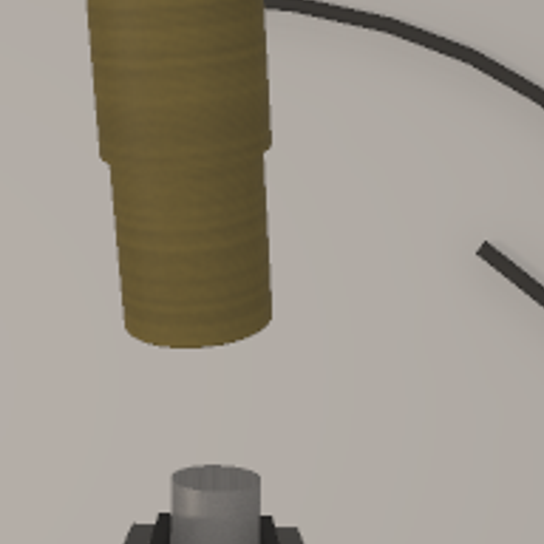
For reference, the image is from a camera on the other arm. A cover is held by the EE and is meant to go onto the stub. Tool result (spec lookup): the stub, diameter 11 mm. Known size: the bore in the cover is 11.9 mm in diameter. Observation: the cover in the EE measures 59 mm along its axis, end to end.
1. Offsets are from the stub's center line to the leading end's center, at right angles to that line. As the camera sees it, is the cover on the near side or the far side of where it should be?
the near side
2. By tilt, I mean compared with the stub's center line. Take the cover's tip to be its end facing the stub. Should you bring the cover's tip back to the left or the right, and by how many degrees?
The left, 5°
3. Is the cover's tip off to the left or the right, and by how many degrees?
The right, 5°
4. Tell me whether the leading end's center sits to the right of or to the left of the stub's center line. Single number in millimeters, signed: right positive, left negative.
-2.5
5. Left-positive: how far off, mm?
2.5 mm
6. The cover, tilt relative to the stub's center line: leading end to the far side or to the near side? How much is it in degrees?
11° to the far side
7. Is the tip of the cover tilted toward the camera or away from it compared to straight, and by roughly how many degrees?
Away from the camera, 11°
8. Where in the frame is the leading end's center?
[198, 321]
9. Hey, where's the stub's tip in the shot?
[216, 478]
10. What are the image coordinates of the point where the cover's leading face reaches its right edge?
[272, 316]
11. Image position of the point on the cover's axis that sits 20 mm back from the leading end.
[186, 153]
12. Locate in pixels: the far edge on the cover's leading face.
[198, 296]
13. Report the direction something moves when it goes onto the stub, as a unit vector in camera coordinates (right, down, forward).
[-0.02, 0.99, 0.16]
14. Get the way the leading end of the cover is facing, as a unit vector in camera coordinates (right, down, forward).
[0.06, 0.94, 0.34]
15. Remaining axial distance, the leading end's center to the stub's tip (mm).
20.0 mm
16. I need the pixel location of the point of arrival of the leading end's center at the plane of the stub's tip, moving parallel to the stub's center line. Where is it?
[195, 485]
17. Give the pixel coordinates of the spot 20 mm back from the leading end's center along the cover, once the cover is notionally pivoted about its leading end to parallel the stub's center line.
[202, 148]
